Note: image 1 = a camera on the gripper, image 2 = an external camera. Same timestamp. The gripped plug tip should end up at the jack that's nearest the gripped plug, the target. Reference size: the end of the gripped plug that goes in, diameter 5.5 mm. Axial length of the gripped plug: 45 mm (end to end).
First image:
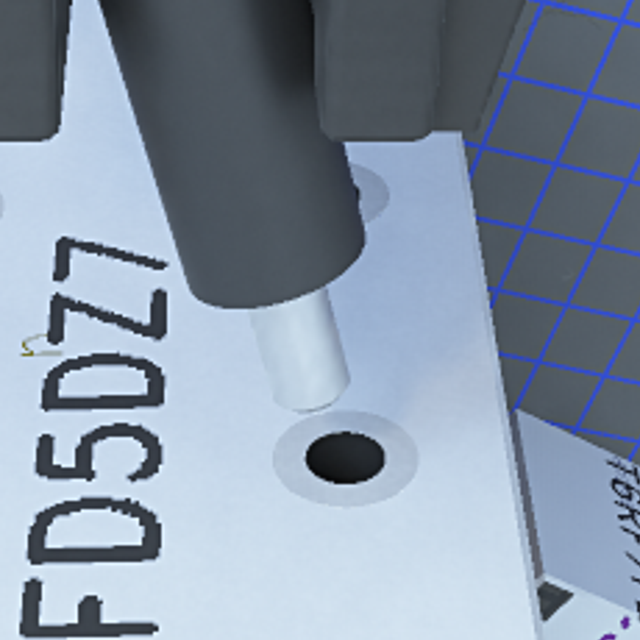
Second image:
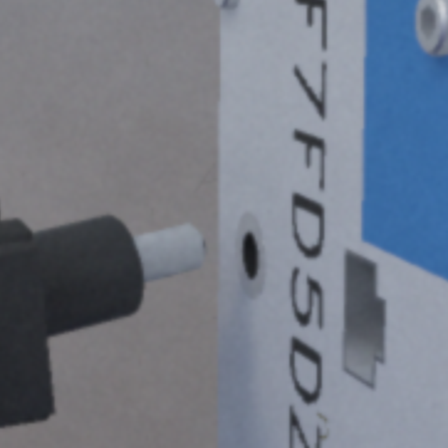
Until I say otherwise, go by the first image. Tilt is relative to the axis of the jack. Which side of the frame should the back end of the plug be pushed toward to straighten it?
Right
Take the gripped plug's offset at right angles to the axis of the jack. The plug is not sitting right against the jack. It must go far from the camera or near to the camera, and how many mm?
Far from the camera, by 2.3 mm.
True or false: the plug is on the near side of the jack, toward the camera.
True
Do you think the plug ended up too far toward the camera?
Yes
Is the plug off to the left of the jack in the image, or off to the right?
It's off to the left.
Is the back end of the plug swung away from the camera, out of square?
Yes
